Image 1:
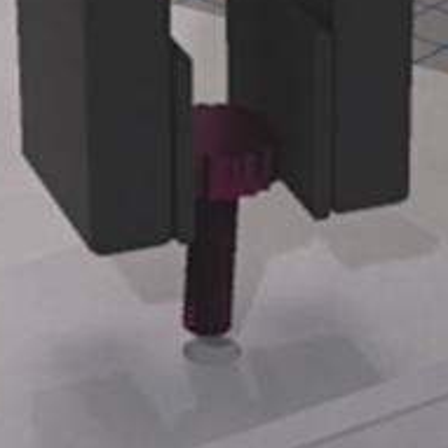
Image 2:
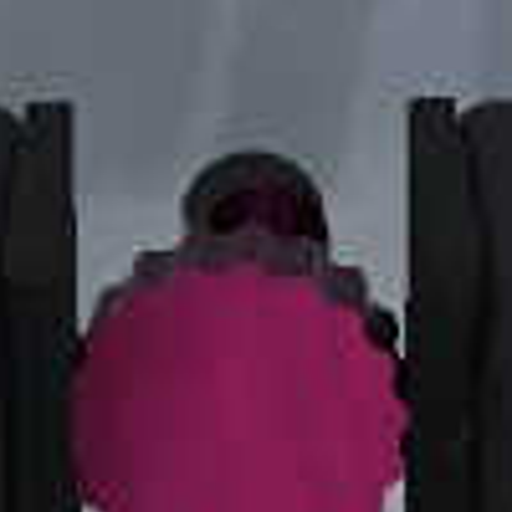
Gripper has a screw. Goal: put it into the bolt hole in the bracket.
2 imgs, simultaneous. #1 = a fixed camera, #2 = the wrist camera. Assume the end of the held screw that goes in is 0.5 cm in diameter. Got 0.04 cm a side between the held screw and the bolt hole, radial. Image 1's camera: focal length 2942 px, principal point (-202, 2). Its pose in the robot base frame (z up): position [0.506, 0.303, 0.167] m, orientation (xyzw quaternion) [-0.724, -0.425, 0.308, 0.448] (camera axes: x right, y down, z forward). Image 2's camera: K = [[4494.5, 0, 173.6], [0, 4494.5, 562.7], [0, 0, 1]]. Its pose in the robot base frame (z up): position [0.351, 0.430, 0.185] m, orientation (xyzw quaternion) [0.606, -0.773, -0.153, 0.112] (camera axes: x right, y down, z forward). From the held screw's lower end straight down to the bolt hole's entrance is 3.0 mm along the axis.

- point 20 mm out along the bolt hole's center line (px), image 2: (255, 392)
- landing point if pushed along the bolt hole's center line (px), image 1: (207, 352)
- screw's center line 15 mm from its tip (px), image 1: (214, 189)
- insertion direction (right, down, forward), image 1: [0.07, 0.91, 0.41]
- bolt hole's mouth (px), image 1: (212, 350)
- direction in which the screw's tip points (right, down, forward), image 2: [0.07, -0.37, 0.93]
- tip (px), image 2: (267, 240)
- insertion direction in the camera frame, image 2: [0.01, -0.37, 0.93]
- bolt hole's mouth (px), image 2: (252, 220)
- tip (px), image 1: (206, 326)
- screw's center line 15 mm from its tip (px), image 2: (245, 368)
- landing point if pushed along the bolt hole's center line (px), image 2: (267, 217)
